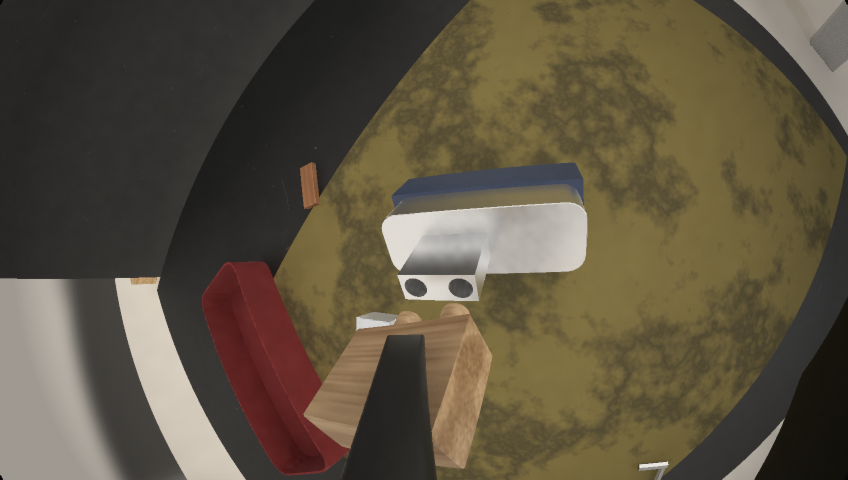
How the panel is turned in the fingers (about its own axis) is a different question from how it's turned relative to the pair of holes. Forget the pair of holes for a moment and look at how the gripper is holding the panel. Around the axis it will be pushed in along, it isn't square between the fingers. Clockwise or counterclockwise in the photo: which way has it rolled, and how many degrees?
counterclockwise, 25 degrees
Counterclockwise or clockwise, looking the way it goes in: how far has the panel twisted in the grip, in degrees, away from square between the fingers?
counterclockwise, 25 degrees
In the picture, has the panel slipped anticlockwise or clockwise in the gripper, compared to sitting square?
anticlockwise
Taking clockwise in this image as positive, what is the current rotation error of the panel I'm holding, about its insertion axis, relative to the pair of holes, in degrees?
-14°
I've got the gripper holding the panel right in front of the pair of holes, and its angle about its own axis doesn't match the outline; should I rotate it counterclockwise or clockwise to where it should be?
Rotate it 14° clockwise.
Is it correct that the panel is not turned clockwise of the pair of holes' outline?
Yes
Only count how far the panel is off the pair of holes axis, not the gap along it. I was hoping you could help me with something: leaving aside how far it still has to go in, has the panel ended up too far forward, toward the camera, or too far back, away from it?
forward
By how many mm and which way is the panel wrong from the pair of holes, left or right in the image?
2.2 mm right
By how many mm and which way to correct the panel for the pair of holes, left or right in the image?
2.2 mm left
